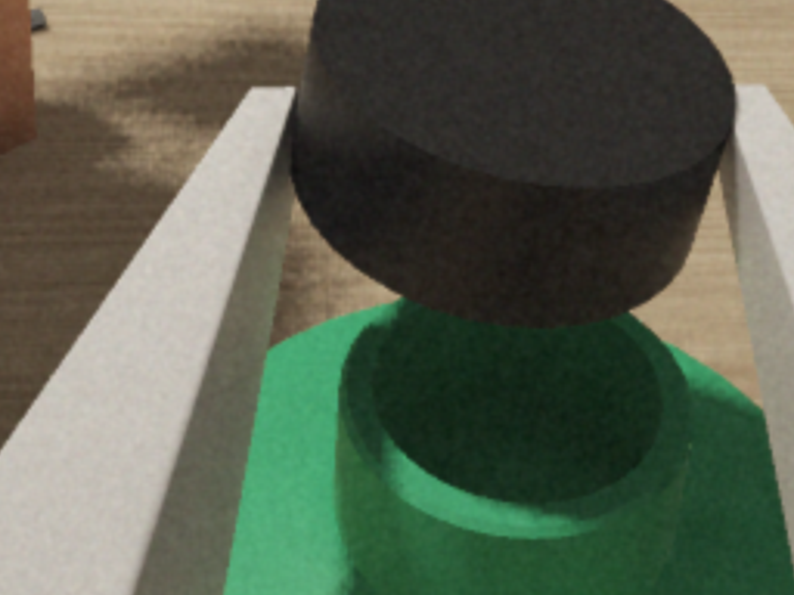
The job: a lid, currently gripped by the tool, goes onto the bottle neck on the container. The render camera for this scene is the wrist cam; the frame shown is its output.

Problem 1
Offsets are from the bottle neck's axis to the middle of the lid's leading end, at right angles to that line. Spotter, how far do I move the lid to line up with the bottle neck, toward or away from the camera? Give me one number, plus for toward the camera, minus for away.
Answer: +6 mm

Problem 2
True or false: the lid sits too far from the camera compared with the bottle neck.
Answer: True

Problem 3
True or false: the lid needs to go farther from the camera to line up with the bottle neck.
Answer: False

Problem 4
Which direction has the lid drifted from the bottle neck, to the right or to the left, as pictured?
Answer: It has drifted to the left.

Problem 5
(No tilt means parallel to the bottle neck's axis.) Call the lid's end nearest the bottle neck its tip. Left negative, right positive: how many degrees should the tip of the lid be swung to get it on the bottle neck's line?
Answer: 7°

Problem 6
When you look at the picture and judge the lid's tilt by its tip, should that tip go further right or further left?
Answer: The tip should go further right.

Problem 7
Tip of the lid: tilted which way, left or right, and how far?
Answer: 7° to the left
